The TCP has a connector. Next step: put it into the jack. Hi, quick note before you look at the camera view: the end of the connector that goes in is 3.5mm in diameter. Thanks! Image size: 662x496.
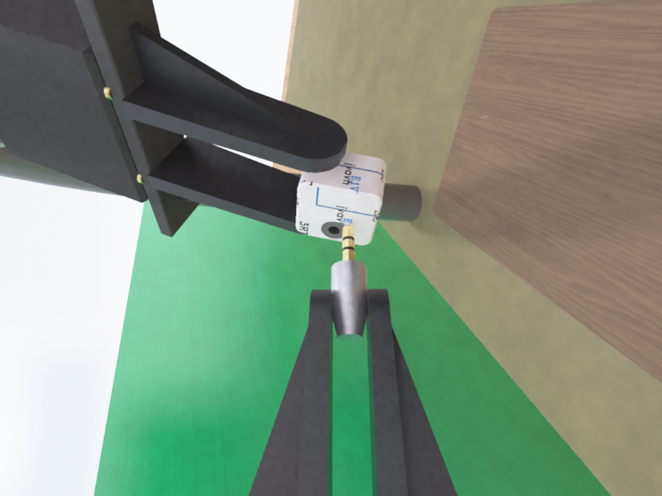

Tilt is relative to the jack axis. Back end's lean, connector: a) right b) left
a

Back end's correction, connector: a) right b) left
b

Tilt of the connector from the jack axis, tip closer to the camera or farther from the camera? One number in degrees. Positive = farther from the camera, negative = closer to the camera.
-6

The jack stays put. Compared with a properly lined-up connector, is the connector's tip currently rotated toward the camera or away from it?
The tip is rotated 6° toward the camera.

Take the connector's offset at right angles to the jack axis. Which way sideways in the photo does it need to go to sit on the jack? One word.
left

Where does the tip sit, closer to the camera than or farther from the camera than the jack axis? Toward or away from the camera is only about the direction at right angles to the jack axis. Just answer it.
Closer

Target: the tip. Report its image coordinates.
[348, 227]

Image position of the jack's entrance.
[334, 230]

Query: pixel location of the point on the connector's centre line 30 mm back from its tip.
[349, 322]

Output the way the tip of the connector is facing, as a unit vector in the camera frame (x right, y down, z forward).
[0.01, -0.86, 0.52]

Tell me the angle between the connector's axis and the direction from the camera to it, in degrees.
56°

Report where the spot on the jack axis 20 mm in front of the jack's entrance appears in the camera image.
[322, 284]

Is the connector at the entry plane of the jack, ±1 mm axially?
Yes

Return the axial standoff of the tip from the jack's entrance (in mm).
1 mm

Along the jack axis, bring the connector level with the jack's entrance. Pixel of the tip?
[348, 225]
